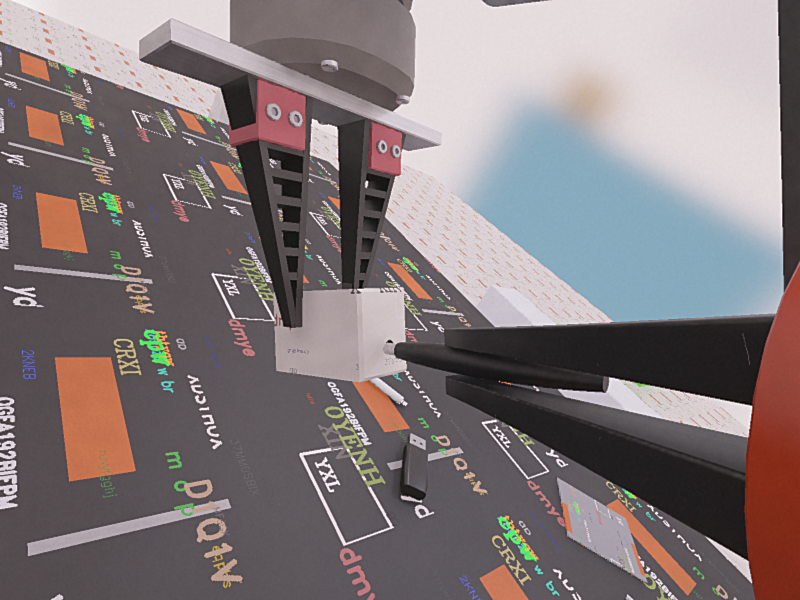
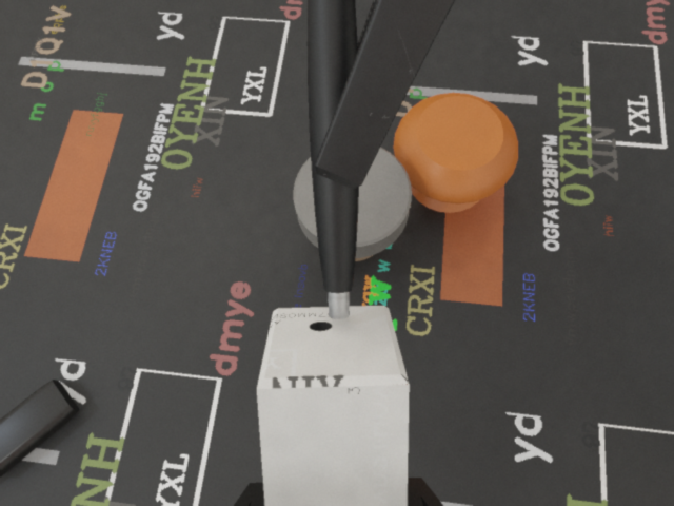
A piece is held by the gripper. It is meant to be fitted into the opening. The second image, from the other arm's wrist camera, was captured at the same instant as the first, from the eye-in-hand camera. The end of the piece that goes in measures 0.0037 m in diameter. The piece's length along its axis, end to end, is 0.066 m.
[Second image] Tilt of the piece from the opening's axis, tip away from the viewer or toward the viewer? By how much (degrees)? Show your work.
Tip at [339, 316]
30 mm back along its center line: [334, 144]
If it were straight, that would be at [335, 146]
The difference has a component of 1.5 px away from the viewer
At about 0.78 px/mm, that's 1.5 / 0.78 = 1.9 mm
Its tail end leans asin(1.9 / 30) = 4° that way, so its tip points toward the viewer
=> toward, 4 degrees
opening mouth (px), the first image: [389, 346]
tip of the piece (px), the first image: [386, 348]
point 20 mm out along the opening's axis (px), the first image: [440, 349]
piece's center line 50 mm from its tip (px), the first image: [537, 371]
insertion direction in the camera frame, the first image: [-0.77, 0.02, 0.63]
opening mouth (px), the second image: [320, 326]
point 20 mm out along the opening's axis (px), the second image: [317, 217]
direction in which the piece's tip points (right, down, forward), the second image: [0.02, 0.97, 0.24]
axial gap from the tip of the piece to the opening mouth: 1.7 mm
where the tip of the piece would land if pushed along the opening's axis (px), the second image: [339, 324]
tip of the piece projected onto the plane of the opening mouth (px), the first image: [382, 348]
